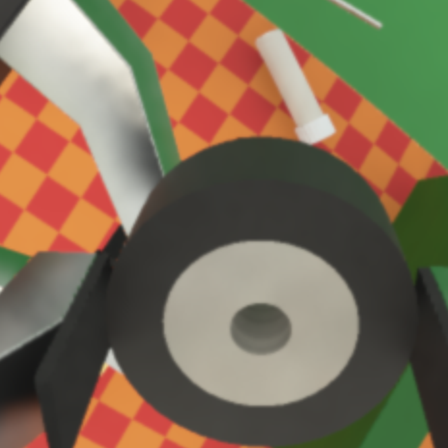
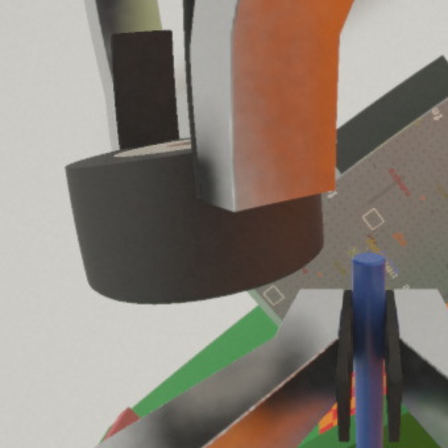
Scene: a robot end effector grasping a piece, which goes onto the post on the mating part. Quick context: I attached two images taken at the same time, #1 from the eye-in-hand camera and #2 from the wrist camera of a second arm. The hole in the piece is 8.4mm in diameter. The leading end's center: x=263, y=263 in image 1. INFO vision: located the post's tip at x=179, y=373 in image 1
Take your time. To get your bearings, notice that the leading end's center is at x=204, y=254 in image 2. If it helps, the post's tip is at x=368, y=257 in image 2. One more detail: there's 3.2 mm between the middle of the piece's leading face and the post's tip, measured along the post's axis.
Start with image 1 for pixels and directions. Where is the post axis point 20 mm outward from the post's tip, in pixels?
x=160, y=446
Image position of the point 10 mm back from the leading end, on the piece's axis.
x=262, y=294
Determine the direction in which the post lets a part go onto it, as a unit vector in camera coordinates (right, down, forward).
[0.05, -0.47, 0.88]
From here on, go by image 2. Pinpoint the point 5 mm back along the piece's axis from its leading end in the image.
x=200, y=227
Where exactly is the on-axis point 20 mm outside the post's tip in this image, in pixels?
x=368, y=148
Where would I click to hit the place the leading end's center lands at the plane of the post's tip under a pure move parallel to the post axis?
x=207, y=271
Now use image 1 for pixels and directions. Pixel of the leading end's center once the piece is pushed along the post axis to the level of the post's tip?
x=264, y=254
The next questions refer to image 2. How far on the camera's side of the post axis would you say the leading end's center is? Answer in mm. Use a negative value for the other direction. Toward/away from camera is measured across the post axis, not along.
0
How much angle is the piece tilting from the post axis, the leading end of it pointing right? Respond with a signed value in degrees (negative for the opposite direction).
+1
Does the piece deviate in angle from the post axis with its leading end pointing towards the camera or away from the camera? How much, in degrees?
2° towards
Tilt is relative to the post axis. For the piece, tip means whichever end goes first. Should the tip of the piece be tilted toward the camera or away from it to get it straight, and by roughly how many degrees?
Away from the camera, 2°
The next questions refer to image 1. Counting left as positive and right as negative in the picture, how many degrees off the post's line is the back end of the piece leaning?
-2°
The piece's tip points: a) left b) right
a
